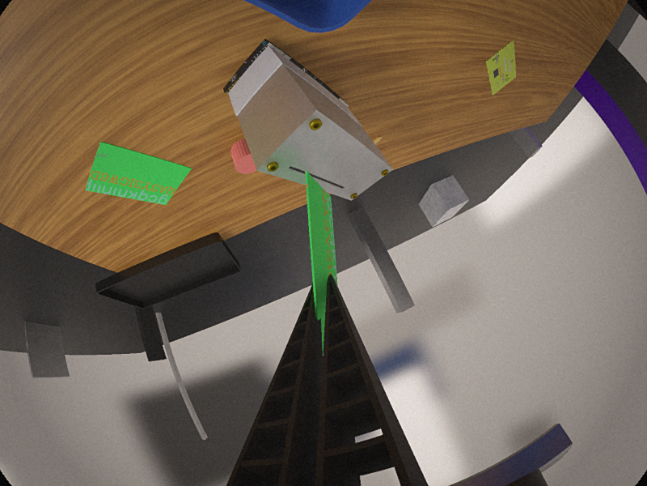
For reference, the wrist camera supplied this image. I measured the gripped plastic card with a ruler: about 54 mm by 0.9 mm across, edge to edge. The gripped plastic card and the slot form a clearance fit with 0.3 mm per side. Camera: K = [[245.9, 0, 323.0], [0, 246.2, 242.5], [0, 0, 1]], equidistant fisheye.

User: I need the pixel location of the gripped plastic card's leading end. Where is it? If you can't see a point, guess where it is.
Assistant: (320, 186)
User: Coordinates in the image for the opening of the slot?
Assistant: (320, 179)
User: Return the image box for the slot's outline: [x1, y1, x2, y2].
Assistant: [289, 167, 344, 188]
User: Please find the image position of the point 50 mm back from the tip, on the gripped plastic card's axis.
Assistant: (327, 275)
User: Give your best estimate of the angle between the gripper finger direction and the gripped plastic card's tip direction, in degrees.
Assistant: 69°
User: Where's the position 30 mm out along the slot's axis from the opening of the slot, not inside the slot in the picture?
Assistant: (343, 221)
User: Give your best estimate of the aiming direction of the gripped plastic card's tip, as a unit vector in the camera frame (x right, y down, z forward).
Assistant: [-0.07, -1.00, 0.06]
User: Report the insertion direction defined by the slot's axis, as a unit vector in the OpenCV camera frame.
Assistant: [-0.41, -0.86, 0.30]
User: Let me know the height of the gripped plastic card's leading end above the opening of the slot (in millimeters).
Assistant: 6.9 mm
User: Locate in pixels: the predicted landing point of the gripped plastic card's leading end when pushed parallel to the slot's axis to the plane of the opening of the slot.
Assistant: (315, 177)
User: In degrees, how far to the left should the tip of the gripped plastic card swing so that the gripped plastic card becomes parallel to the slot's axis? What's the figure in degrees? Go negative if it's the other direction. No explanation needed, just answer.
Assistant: 22
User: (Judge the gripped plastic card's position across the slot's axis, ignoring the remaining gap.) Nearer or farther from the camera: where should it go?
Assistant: farther
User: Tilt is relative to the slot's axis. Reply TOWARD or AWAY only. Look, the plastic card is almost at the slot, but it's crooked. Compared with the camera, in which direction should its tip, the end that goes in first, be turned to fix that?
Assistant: AWAY
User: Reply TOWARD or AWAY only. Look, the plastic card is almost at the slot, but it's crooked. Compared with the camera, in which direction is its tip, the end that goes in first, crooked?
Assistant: TOWARD
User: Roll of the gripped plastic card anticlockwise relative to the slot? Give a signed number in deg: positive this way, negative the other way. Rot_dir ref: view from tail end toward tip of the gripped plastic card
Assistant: -21
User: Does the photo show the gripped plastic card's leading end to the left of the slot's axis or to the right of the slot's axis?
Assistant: Left
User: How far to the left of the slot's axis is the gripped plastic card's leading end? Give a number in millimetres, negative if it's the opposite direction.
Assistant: 2.1
